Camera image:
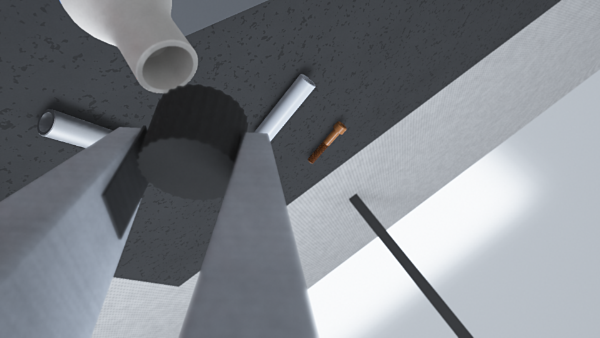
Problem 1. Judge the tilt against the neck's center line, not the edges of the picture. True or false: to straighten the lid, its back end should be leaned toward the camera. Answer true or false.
false
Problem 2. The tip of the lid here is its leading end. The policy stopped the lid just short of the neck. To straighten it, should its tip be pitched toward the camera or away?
Its tip should be pitched toward the camera.
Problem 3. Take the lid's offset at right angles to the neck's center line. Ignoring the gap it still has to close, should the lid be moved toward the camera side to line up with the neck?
Yes
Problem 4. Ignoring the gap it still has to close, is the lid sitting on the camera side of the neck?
No
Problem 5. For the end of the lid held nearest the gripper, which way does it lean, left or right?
left
